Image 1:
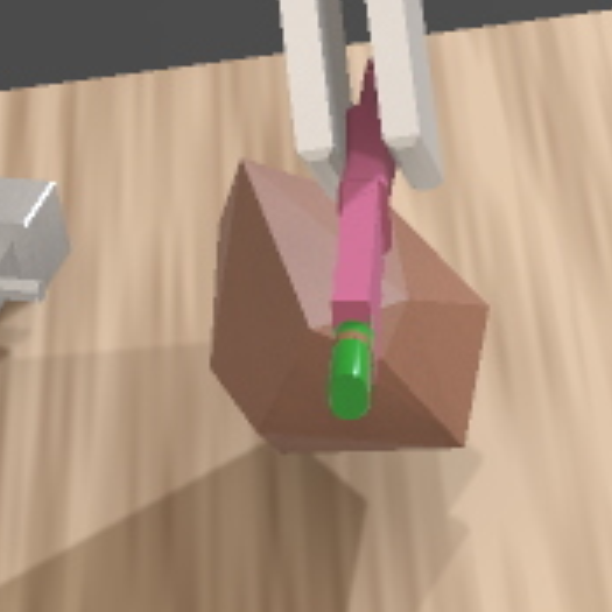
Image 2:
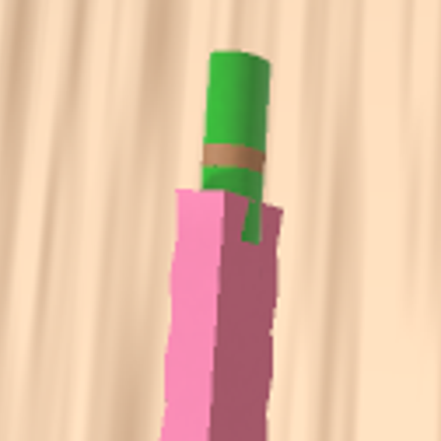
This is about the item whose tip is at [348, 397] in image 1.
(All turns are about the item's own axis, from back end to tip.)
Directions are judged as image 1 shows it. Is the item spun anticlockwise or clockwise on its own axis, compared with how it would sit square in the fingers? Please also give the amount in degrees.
6.4° clockwise
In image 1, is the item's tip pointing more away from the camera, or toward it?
toward
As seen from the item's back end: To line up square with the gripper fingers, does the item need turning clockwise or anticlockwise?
clockwise
